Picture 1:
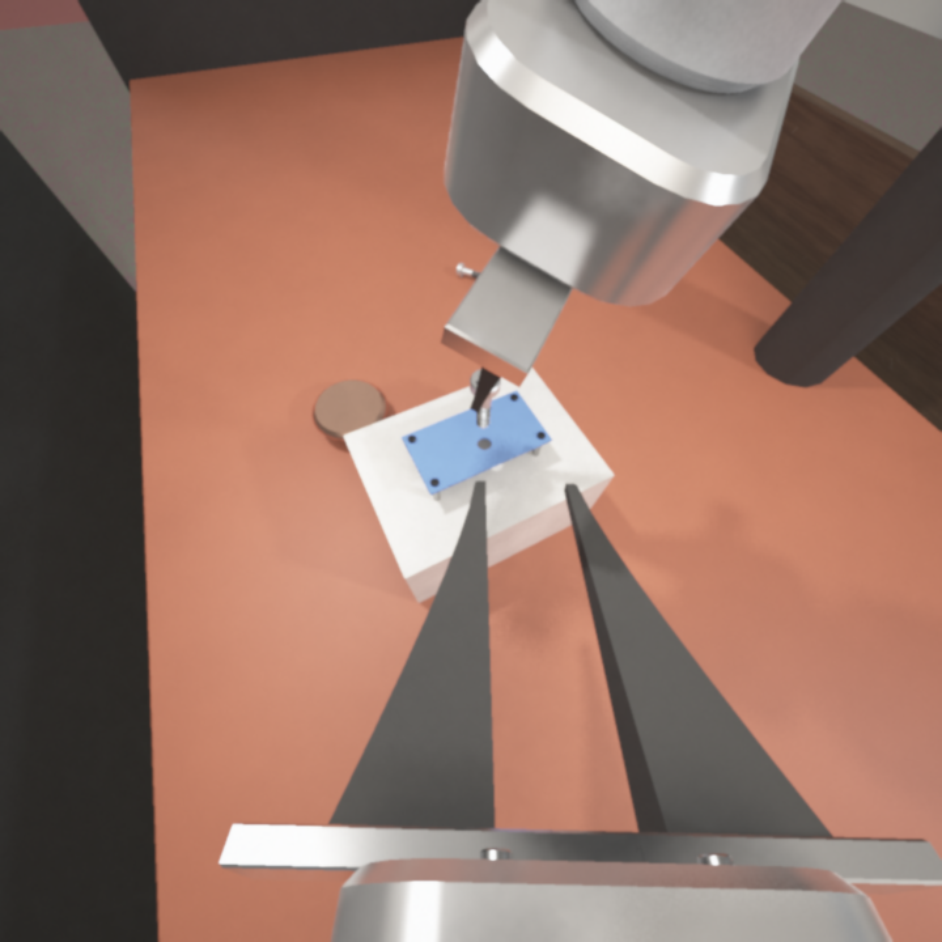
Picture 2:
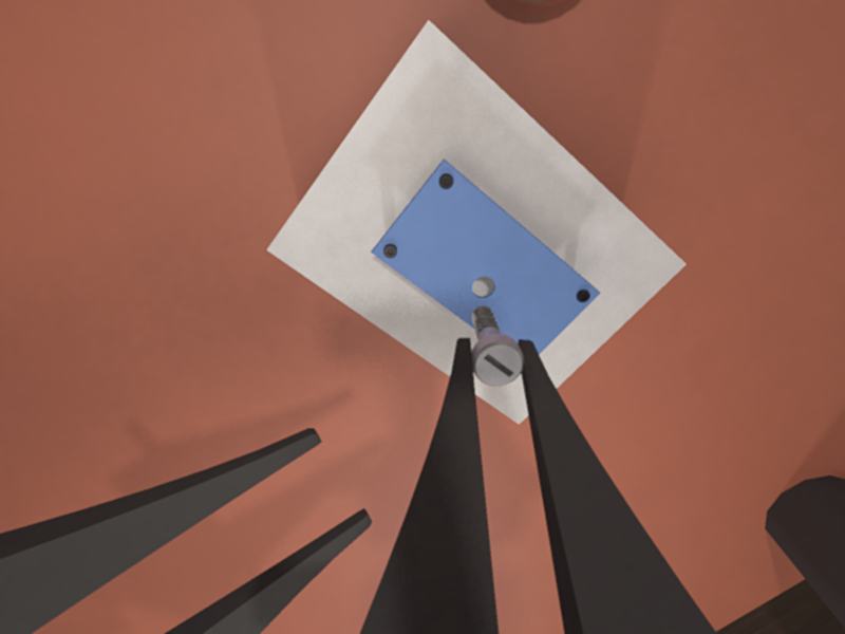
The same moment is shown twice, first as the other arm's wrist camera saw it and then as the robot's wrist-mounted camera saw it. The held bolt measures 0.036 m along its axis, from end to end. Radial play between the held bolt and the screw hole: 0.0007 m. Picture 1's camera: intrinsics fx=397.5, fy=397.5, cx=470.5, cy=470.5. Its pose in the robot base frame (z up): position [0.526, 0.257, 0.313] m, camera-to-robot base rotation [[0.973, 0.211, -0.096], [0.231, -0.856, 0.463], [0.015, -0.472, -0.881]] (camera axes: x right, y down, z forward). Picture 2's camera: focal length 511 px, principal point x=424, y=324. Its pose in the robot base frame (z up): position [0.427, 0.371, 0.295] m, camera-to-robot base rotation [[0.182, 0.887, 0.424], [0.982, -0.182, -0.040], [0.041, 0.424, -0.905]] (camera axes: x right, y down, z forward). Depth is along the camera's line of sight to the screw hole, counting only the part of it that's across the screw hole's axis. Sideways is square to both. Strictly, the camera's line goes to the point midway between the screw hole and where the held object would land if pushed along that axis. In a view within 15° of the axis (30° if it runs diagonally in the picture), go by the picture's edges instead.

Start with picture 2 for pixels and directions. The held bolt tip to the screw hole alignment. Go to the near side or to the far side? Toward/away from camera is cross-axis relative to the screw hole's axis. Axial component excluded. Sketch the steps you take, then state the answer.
Picture 2: tip at x=482, y=315, screw hole at x=483, y=287
Picture 1: tip at x=482, y=422, screw hole at x=484, y=443
Let g be the gap along the axis, d the offset away from picture 2's camera, and s the offset to the right in picture 2
s ≈ -4.3 mm
In picture 2 it looks 9.0 mm out along the axis: 0.39 g + 0.92 d + 0.02 s = 9.0
In picture 1 it looks 11.5 mm out along the axis: 0.53 g + 0.05 d + 0.84 s = 11.5
Solving: g = 28.7 mm, d = -2.3 mm
Answer: Far side

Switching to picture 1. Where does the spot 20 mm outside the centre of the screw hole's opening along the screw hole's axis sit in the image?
x=485, y=425

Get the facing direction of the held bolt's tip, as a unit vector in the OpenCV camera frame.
[-0.01, 0.47, 0.89]

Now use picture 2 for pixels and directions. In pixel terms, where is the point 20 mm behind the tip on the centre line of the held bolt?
x=490, y=340

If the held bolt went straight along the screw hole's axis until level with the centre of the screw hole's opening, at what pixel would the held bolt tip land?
x=472, y=286

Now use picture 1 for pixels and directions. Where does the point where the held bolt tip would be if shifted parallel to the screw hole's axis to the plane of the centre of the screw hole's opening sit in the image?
x=480, y=449

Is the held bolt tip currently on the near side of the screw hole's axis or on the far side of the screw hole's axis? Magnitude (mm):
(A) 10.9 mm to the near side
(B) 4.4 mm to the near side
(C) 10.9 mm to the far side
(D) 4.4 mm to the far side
B

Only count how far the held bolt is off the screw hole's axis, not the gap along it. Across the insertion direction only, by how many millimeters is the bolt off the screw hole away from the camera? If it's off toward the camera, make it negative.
-4.4 mm
